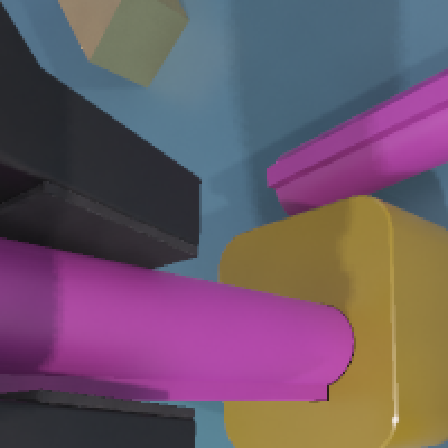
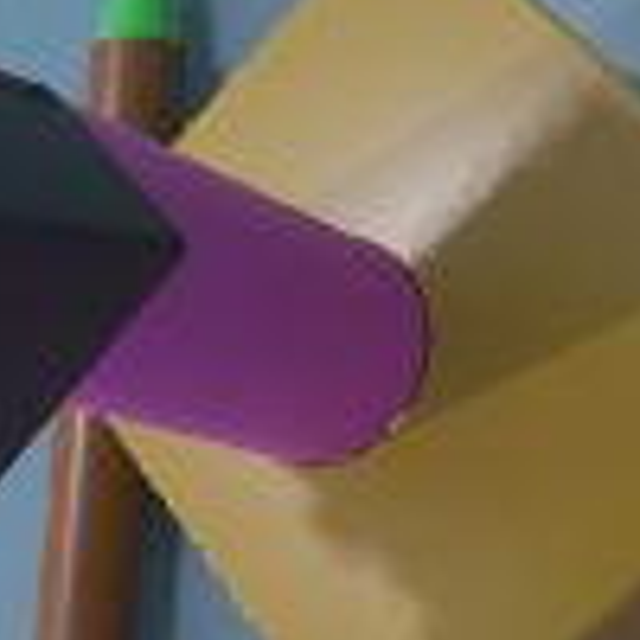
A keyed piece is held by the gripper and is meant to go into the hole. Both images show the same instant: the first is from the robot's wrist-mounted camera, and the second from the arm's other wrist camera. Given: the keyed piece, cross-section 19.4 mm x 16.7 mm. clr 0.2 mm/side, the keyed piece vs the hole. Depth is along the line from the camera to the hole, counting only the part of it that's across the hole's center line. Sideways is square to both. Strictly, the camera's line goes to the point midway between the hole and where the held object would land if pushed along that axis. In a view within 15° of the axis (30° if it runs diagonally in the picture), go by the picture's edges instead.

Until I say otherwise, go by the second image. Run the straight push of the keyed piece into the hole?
Yes. It's lined up and straight, so slide it straight in.
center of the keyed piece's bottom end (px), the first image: (316, 346)
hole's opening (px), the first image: (317, 346)
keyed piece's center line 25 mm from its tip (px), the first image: (238, 337)
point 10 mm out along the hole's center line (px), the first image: (288, 344)
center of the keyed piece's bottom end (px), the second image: (317, 349)
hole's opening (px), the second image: (319, 350)
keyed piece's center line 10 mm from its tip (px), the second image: (243, 323)
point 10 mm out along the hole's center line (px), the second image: (246, 320)
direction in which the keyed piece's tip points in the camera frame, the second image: [0.67, 0.14, 0.73]
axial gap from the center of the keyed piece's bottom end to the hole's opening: 0.4 mm
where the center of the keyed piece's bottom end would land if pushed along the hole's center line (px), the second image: (320, 350)
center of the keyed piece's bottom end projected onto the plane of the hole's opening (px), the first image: (317, 346)
